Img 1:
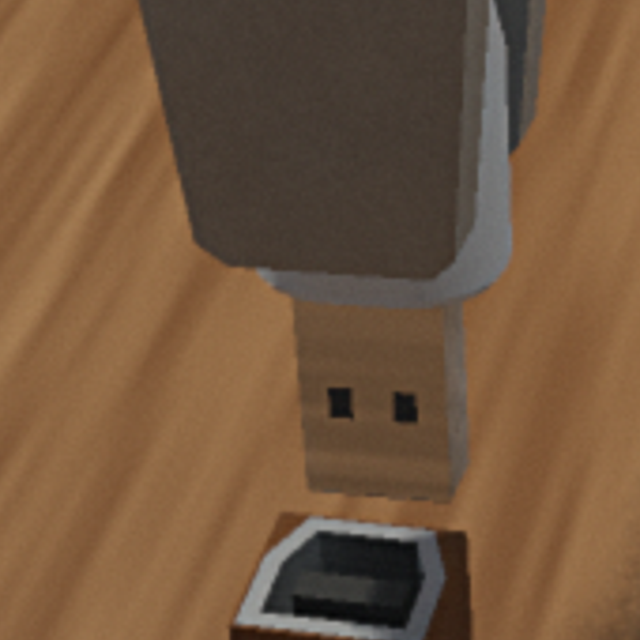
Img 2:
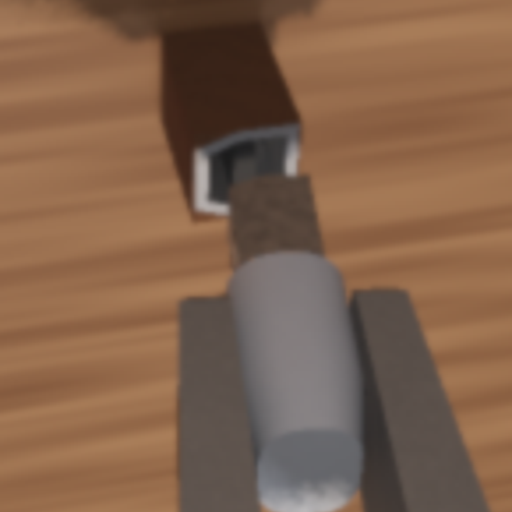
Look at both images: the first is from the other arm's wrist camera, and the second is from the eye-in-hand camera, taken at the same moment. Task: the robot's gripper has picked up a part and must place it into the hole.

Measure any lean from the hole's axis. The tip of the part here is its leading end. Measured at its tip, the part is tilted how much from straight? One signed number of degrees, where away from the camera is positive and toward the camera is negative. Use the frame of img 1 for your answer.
-8°
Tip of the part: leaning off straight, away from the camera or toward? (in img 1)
Toward
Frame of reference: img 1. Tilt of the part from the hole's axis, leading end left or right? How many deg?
Left, 1°
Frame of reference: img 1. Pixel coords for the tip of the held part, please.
(395, 466)
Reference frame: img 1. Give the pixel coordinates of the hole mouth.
(350, 578)
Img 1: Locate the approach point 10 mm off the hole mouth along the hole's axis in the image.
(337, 436)
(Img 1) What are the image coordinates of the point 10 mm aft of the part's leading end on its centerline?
(386, 301)
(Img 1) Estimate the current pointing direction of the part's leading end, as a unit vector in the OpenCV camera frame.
[0.03, 0.85, 0.52]
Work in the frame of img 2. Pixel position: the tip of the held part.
(267, 205)
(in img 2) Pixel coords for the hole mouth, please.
(246, 173)
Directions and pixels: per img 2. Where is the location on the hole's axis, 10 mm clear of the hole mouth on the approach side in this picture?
(272, 243)
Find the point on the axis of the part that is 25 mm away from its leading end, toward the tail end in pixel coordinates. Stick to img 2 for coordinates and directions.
(301, 423)
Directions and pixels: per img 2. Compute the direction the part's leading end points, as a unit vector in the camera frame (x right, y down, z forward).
[-0.07, -0.60, 0.80]
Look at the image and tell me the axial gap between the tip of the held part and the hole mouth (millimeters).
8.3 mm
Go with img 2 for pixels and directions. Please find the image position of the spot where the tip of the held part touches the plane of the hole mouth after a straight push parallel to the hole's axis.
(246, 148)
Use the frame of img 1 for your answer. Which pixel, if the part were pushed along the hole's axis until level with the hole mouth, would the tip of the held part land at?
(404, 582)
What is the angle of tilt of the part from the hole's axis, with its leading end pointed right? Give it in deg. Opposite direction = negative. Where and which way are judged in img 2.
8
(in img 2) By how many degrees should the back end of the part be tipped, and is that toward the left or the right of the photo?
8°, toward the right.
